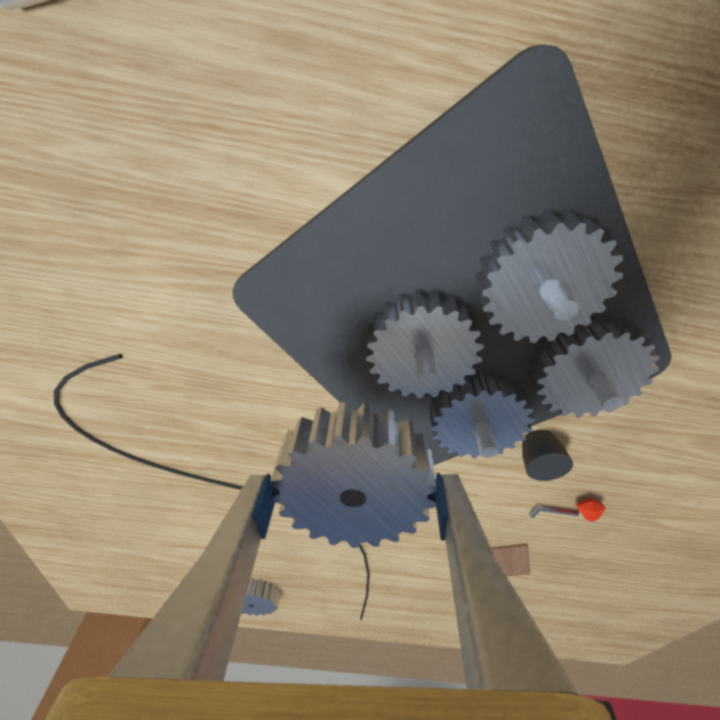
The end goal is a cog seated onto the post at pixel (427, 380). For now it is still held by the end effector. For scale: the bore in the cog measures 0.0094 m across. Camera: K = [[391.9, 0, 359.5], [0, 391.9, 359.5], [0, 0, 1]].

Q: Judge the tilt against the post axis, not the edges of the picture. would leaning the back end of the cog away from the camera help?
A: yes
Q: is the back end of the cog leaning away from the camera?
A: no
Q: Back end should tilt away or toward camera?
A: away
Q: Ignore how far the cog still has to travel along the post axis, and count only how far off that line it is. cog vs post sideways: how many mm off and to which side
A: 31.2 mm, left
